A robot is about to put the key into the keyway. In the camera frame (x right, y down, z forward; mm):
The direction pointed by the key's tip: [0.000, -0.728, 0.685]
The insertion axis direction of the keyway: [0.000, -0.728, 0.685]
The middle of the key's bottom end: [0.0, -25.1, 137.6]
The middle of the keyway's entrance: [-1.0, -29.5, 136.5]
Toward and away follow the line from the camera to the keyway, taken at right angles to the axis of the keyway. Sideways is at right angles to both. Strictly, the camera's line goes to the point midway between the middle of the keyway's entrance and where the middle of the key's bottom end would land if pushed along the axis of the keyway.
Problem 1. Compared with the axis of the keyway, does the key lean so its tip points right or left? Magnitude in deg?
0°
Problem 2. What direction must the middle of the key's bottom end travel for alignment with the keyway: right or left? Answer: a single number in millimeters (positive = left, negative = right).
+1
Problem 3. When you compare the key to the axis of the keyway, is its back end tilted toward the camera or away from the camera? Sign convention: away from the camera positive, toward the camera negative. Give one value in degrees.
0
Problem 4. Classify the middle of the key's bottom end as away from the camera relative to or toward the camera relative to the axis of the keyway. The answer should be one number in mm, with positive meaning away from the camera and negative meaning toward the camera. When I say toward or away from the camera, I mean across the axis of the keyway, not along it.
+4
